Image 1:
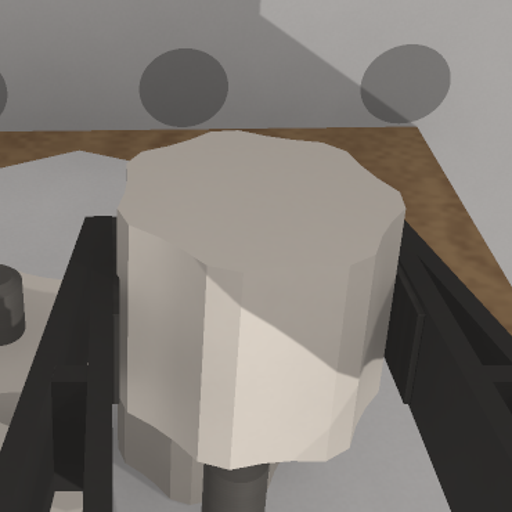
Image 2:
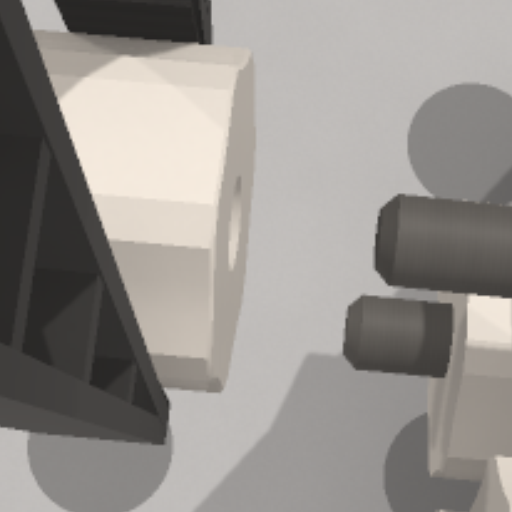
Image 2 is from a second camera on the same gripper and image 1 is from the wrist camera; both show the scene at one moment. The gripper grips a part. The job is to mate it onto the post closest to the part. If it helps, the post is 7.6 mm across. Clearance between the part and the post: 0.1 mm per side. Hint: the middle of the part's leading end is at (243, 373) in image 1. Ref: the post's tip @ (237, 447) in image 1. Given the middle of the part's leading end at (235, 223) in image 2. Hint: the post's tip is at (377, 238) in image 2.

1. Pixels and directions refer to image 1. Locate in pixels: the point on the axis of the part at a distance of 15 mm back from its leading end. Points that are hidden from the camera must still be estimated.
(251, 258)
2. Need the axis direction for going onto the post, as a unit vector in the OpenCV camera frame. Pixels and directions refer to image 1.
[0.01, 0.88, 0.47]
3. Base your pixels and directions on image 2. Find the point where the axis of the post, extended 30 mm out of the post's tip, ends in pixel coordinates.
(10, 200)
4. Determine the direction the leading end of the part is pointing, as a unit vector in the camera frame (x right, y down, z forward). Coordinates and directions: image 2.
[1.00, 0.09, -0.02]
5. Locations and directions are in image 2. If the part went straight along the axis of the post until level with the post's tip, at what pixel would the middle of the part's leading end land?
(377, 238)
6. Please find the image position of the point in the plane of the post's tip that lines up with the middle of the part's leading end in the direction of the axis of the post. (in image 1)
(237, 447)
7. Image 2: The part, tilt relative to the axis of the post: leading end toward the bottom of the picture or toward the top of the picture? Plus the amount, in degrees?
1° up
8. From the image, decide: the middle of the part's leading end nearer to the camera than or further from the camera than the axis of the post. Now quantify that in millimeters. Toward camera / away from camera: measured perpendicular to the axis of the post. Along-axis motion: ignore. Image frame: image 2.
0 mm
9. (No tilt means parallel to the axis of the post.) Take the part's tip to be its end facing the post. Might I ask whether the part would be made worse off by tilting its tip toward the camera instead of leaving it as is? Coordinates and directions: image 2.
Yes
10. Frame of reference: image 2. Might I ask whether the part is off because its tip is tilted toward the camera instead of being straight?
Yes
